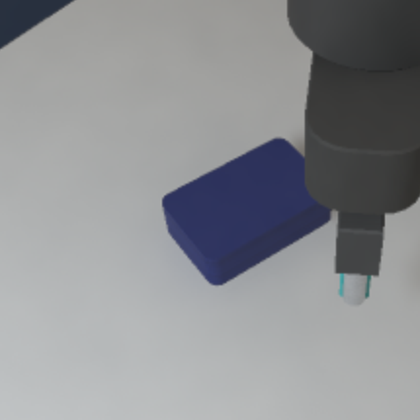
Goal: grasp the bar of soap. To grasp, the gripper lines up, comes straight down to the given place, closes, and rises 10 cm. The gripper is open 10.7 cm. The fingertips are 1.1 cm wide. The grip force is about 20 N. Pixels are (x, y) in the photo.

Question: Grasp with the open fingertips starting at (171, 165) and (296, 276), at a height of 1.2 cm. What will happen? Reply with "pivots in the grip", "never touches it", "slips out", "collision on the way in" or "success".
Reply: success
